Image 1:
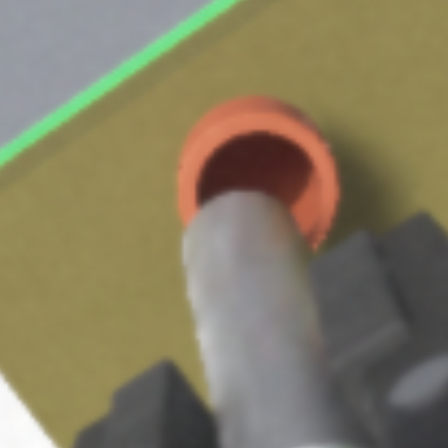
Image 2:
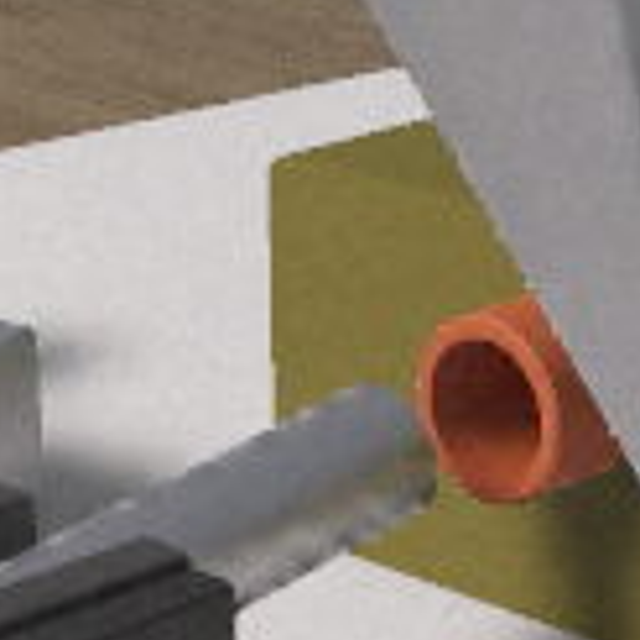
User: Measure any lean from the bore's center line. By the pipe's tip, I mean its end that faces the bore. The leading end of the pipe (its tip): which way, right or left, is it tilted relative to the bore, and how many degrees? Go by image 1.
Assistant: Left, 5°

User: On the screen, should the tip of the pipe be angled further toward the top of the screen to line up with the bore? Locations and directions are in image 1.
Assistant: No

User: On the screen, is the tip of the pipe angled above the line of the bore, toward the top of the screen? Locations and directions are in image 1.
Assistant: Yes

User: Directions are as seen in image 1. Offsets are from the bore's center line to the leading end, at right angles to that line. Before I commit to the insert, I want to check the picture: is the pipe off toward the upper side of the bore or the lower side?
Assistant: It's off toward the lower side in the picture.

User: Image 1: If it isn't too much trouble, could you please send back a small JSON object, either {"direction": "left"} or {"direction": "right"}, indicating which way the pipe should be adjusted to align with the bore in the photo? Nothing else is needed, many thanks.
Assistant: {"direction": "right"}

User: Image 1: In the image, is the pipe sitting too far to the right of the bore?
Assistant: No

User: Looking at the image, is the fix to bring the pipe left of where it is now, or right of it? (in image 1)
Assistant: The fix is to bring it right.
